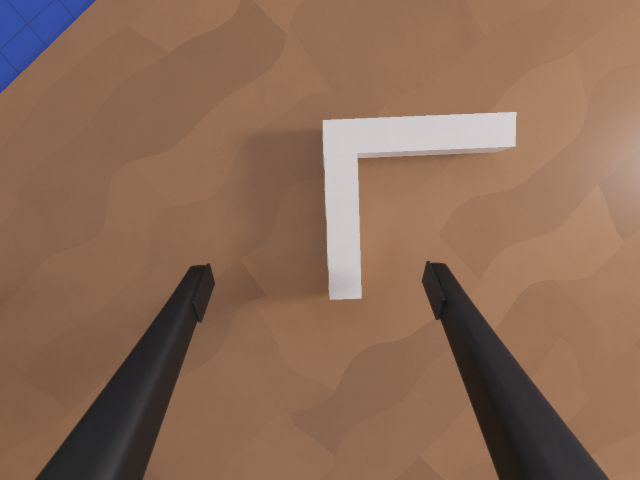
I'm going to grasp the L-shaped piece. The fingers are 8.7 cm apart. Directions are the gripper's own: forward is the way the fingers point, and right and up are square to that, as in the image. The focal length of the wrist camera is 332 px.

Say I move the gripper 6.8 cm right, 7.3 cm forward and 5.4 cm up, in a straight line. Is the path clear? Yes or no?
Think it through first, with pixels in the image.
Path of the gripper's tip: (318, 272) to (455, 89)
Height above the table: 3.4 cm to -0.3 cm
After 6.6 cm, a finger hits the L-shaped piece at (502, 146).
Answer: No

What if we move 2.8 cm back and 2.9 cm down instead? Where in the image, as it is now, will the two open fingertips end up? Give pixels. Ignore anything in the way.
(209, 375) and (428, 372)

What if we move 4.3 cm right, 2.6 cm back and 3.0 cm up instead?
(316, 257) and (609, 254)
